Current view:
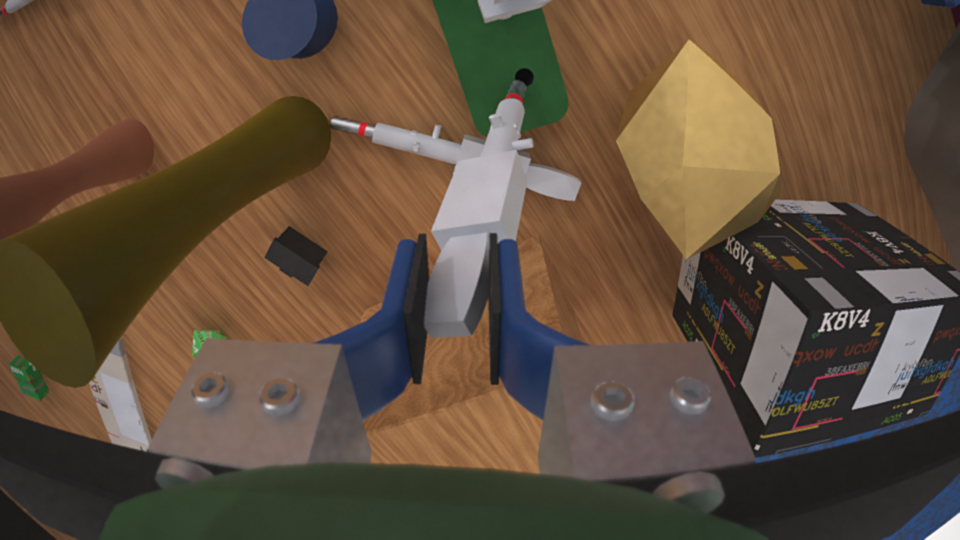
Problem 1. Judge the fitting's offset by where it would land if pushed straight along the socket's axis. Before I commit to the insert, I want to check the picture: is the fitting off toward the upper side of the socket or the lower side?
It's off toward the lower side in the picture.
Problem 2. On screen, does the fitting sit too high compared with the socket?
No
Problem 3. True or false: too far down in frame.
True
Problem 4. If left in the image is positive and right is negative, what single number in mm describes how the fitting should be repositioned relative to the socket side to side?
-1.8 mm
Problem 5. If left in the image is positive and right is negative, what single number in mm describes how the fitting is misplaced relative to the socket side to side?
+1.8 mm
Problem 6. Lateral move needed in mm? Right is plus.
1.8 mm
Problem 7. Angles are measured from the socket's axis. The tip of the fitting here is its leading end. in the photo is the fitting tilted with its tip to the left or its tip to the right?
right
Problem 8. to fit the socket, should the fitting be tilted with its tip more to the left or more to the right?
left
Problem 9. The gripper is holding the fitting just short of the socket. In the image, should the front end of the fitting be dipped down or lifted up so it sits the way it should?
down
